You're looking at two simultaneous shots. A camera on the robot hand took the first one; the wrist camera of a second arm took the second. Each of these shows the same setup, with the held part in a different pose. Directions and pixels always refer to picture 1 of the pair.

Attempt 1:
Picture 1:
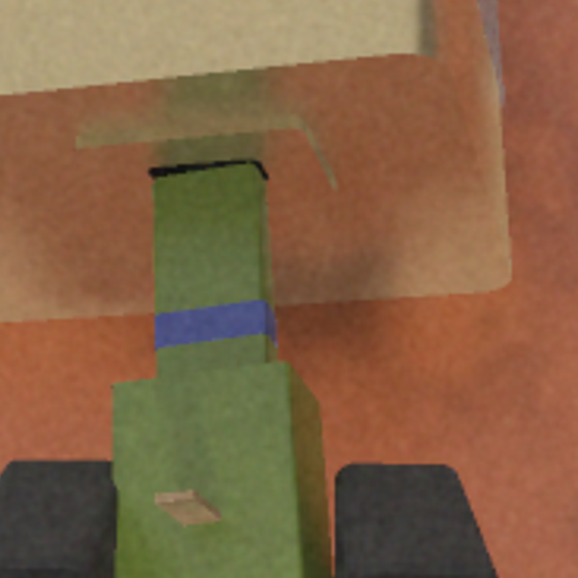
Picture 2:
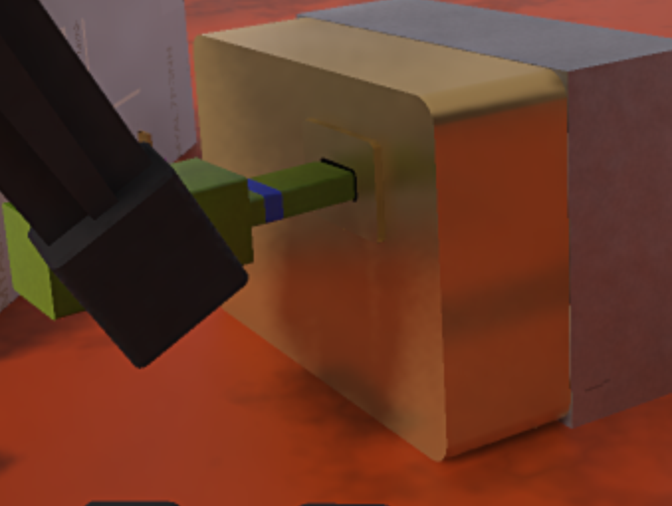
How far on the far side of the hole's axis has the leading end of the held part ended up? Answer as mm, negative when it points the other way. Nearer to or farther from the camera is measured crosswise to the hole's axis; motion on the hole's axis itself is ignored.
0

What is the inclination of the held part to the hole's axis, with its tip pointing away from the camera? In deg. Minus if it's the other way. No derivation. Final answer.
1

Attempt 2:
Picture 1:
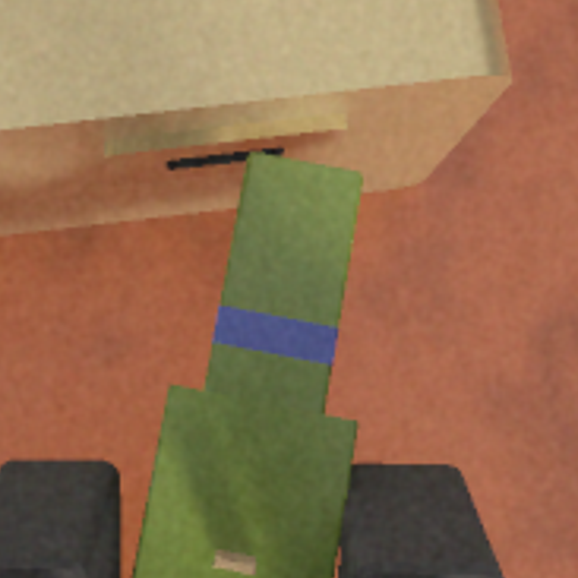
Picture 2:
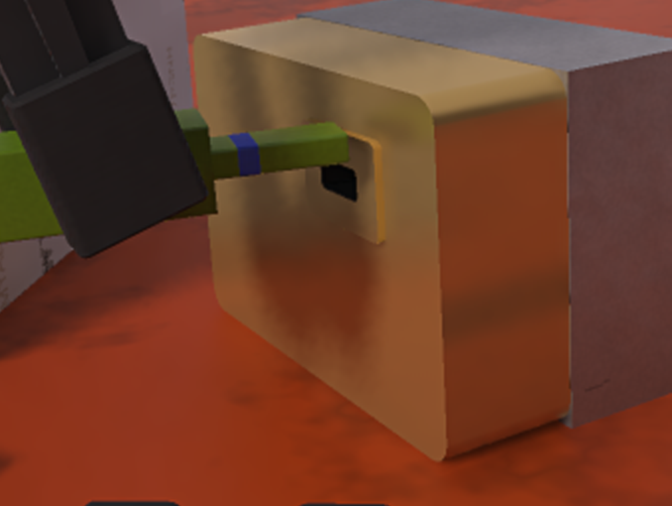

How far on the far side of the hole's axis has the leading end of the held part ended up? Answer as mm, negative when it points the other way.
-7

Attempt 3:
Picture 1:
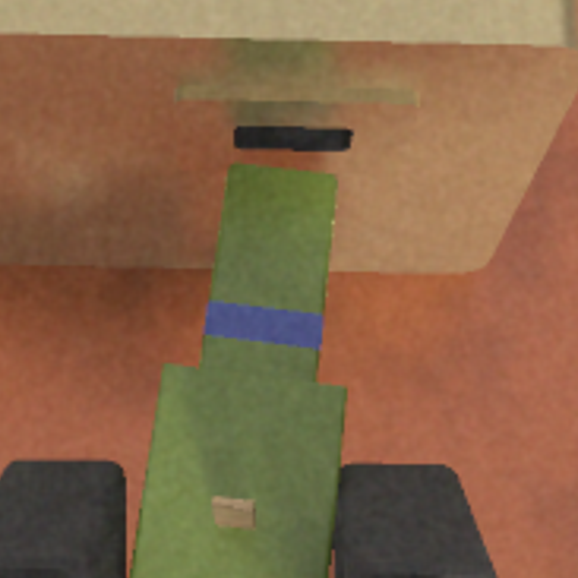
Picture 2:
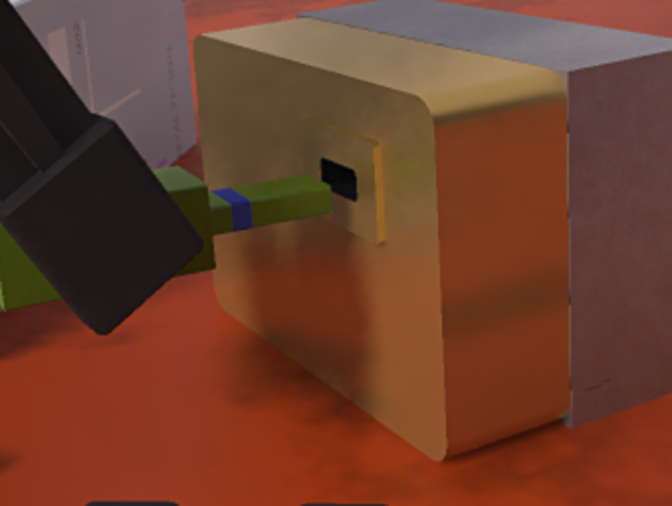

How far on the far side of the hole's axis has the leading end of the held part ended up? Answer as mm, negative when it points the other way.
2

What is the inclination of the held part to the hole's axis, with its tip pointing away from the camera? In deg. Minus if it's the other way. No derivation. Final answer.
0

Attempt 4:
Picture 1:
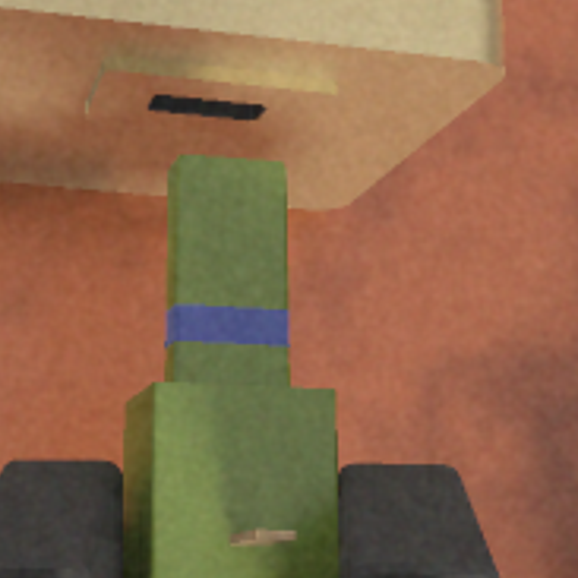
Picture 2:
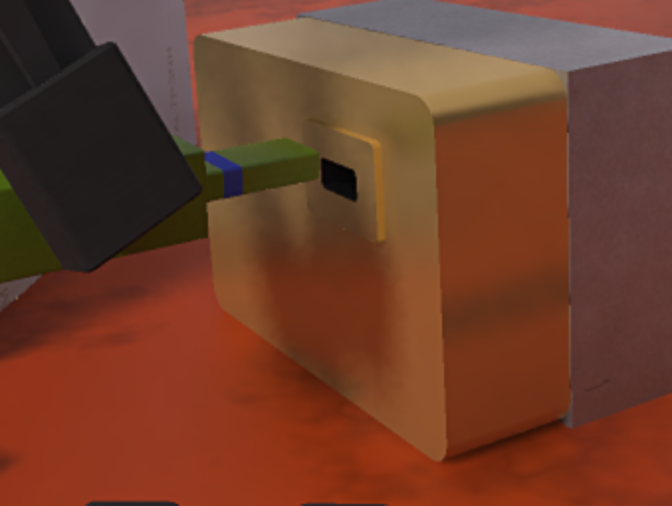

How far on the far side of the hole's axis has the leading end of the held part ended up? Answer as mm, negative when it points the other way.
-4

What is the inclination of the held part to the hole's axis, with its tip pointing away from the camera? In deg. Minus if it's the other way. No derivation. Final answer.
1

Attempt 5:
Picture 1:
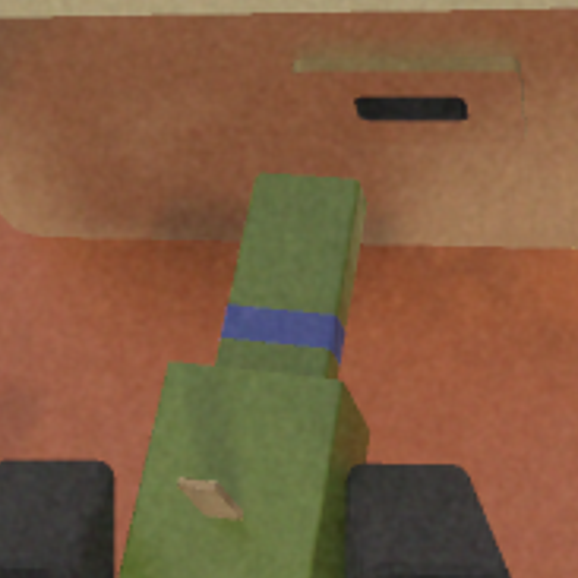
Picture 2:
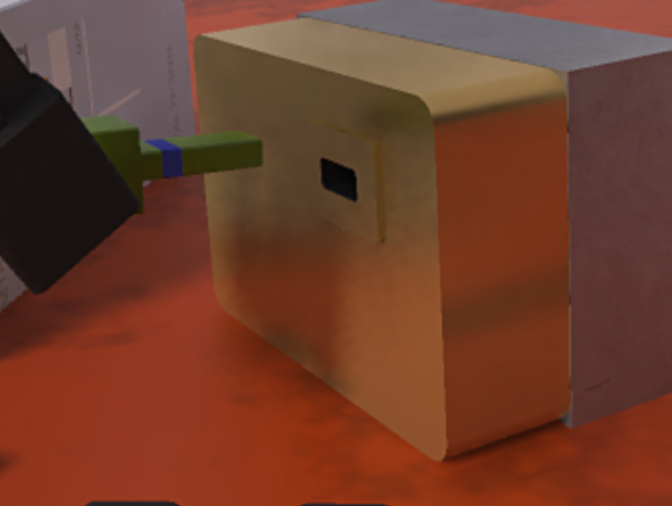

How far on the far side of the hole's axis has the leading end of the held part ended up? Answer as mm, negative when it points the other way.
-4

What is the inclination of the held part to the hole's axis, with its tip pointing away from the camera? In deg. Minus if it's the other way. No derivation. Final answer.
3
